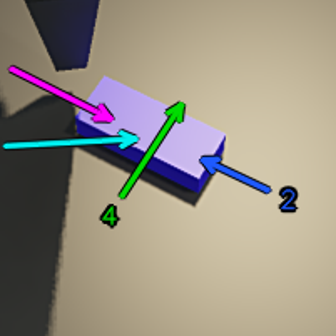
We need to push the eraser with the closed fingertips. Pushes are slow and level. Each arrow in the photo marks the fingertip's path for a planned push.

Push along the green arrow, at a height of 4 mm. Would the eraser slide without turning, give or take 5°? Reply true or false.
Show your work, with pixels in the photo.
The push goes from [122, 196] to [181, 105].
In the photo, it goes mostly up.
The center of mass is at [150, 133].
The push's line passes right of the center of mass.
Pushing up, right of the center of mass, turns it counterclockwise.
Answer: false
